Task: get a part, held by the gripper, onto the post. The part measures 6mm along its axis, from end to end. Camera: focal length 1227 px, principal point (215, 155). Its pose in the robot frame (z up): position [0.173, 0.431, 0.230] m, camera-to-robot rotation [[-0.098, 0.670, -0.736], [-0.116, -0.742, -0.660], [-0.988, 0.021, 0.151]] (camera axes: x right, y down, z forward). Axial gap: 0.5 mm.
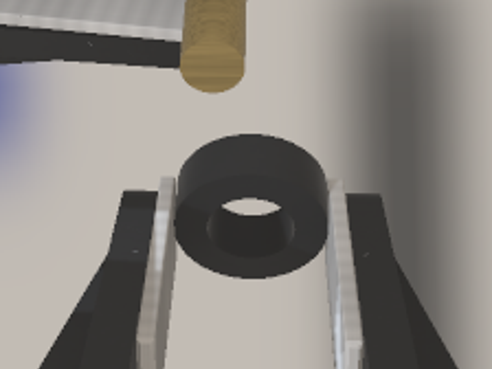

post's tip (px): (212, 67)
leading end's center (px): (251, 186)
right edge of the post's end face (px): (245, 68)
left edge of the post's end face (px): (179, 66)
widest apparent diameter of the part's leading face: 149 px
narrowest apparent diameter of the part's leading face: 104 px
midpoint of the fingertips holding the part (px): (251, 216)
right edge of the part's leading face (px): (326, 189)
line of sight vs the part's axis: 46 degrees
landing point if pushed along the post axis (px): (252, 183)
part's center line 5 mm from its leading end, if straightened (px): (251, 217)
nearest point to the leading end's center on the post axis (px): (212, 70)
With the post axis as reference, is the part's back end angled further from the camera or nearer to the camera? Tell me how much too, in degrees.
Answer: 3 degrees further
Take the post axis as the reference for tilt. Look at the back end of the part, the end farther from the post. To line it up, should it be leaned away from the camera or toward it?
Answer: Toward it
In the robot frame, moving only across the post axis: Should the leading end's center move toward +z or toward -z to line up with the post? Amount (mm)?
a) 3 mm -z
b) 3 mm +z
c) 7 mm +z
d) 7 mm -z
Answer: b
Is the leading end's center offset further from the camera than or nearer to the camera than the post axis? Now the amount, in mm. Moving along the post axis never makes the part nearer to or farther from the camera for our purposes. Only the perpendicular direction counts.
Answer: 16 mm further
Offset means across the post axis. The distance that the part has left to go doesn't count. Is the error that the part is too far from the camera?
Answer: Yes
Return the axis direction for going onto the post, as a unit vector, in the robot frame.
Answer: [-1.00, 0.00, 0.07]
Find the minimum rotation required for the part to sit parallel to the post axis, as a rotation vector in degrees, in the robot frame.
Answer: [0, 1, 2]
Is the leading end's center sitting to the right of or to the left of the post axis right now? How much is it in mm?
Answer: 5 mm right
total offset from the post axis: 17 mm
